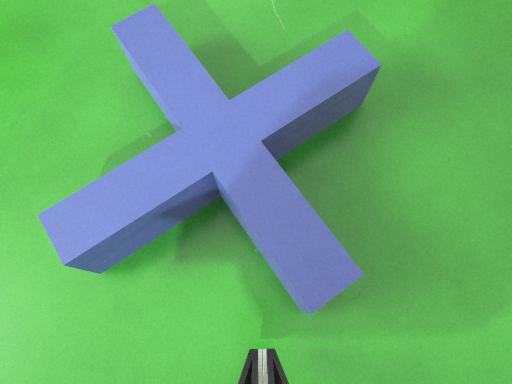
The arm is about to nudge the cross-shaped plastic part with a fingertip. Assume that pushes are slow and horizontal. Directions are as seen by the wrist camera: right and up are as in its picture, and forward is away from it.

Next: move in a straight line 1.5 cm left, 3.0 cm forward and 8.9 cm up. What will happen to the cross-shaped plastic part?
It slides along with almost no turn.
